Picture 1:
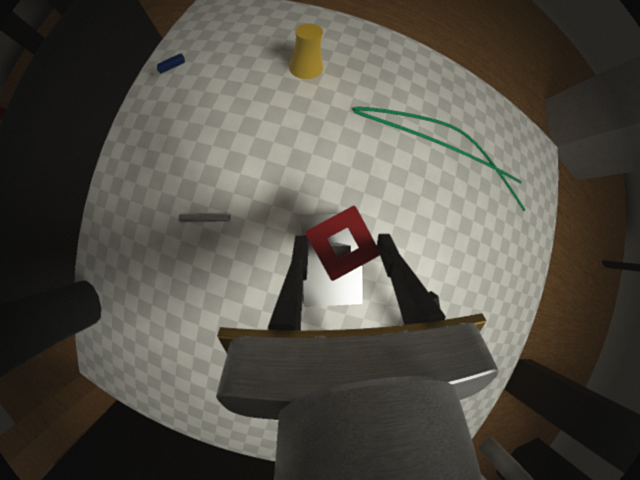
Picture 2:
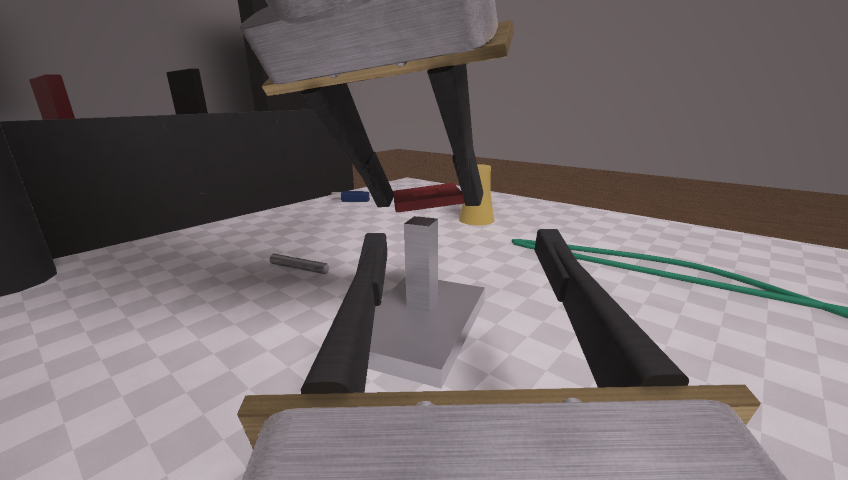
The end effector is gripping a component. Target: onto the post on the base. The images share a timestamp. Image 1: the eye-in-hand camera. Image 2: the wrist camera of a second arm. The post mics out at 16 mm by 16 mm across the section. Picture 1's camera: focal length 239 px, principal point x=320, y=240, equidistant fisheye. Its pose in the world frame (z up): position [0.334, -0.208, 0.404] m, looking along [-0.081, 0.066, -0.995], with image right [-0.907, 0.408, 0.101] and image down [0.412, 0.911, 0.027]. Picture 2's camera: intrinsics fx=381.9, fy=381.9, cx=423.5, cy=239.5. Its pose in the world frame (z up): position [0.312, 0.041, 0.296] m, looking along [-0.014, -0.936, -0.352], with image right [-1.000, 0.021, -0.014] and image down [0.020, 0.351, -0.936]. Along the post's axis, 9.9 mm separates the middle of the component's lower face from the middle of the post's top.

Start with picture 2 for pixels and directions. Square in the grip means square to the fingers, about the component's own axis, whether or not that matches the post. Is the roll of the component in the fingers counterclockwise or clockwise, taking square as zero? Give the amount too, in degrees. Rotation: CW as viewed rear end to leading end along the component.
Counterclockwise, 27.2°

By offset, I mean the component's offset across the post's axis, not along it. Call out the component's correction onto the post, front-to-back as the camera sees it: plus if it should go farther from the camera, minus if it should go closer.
-10 mm

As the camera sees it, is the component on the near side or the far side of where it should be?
the far side

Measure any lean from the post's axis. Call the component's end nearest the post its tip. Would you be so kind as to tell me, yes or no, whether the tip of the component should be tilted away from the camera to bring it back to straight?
Yes

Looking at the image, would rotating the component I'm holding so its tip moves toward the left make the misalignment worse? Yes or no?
No

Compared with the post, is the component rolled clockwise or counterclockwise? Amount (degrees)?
Counterclockwise, 27.3°

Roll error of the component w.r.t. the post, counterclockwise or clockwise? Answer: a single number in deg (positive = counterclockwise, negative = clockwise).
27.3
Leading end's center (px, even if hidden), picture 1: x=342, y=243
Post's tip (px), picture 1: x=340, y=256
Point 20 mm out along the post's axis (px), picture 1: x=346, y=259
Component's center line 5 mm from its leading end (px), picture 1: x=343, y=243
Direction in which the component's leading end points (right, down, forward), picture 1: [0.01, -0.03, 1.00]
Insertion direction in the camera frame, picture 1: [-0.10, -0.03, 0.99]
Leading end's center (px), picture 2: x=427, y=200
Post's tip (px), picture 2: x=421, y=221
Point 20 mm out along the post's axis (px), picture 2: x=420, y=188
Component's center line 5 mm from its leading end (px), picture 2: x=426, y=193
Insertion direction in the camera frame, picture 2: [0.01, 0.94, 0.35]
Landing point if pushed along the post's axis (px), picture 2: x=427, y=216
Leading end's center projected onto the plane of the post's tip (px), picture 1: x=340, y=242

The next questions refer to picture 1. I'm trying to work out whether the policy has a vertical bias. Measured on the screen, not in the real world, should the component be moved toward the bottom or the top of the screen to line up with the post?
Bottom
